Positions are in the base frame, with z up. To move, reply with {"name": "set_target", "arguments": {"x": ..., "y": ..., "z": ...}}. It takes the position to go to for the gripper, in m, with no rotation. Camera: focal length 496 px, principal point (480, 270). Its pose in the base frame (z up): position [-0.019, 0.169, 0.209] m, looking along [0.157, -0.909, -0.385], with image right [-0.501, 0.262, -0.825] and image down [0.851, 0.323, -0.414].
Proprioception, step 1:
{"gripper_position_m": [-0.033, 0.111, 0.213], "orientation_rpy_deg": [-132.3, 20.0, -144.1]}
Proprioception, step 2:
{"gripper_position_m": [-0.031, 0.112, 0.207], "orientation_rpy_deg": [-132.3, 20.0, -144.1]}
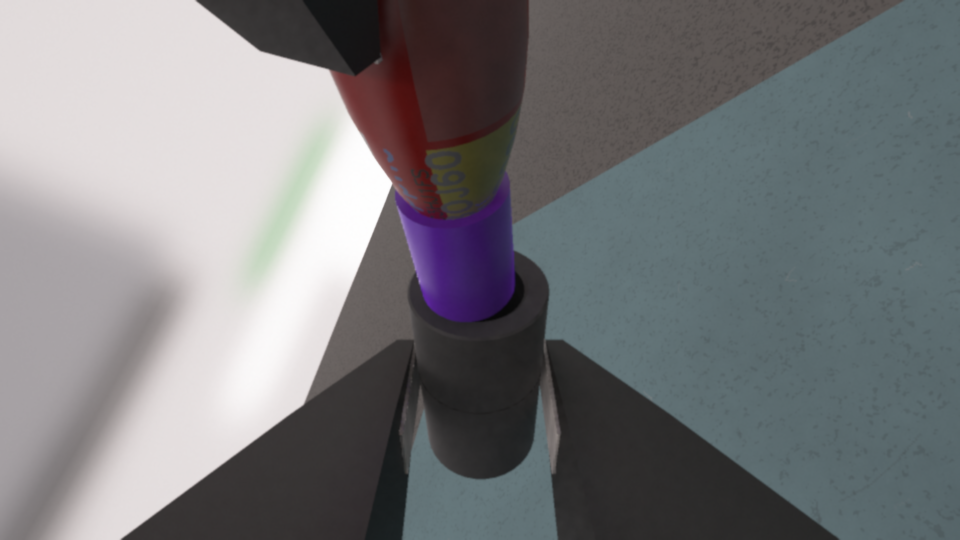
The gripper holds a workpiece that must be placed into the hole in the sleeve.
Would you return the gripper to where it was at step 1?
{"name": "set_target", "arguments": {"x": -0.033, "y": 0.111, "z": 0.213}}
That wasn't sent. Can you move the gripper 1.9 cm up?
{"name": "set_target", "arguments": {"x": -0.031, "y": 0.112, "z": 0.226}}
